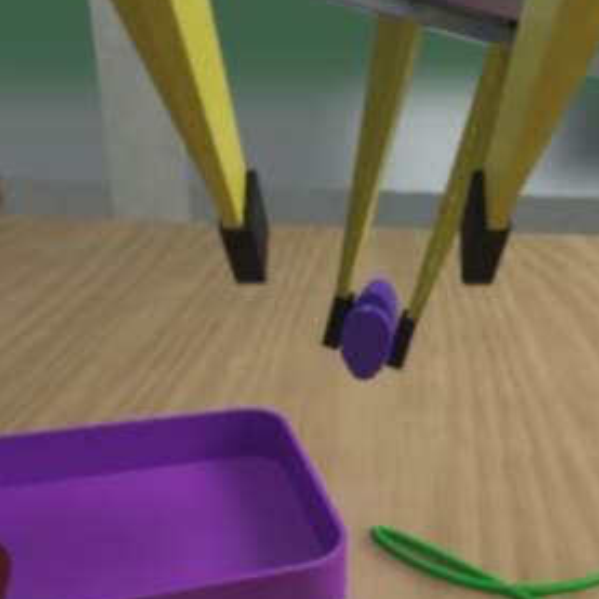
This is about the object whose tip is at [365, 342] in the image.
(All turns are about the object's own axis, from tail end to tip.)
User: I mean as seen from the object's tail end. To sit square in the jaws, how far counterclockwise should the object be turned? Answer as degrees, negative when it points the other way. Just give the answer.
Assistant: 8.7
